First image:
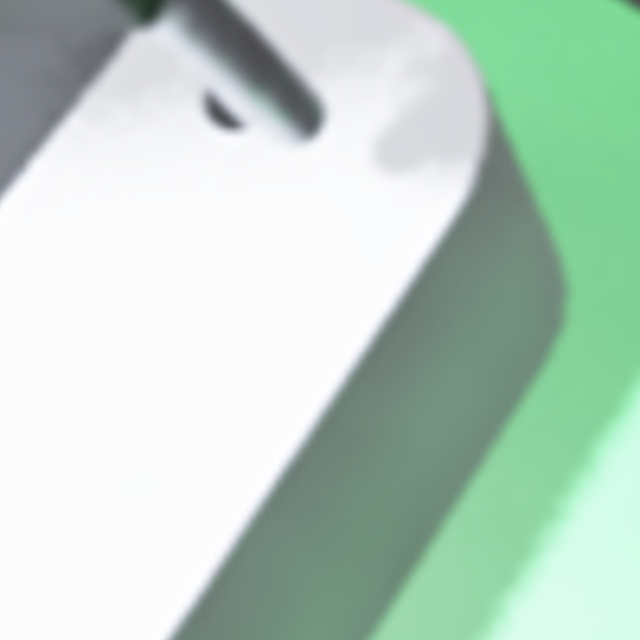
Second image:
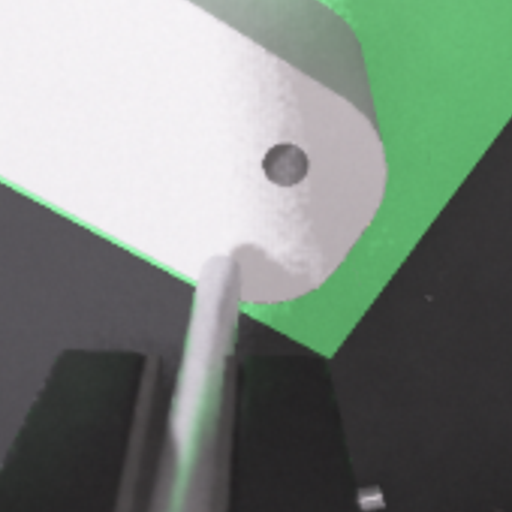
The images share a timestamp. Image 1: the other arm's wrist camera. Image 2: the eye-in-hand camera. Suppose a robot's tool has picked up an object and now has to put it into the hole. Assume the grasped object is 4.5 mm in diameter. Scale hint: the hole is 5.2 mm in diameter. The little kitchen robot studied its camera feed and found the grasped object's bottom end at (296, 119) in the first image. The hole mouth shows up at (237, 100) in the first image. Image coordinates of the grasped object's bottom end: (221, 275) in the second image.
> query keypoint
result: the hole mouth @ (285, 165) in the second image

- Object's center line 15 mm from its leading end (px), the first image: (204, 27)
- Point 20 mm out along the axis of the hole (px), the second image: (285, 241)
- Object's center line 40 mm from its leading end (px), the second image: (190, 463)
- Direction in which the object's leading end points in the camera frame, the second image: [-0.02, -0.40, 0.92]
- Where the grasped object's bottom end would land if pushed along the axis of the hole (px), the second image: (226, 226)
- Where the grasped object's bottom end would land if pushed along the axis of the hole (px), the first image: (338, 184)

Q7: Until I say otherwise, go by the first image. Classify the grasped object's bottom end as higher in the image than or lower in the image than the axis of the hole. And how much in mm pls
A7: Lower, 6 mm

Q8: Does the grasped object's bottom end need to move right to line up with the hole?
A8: No

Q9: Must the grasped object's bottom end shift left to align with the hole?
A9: Yes
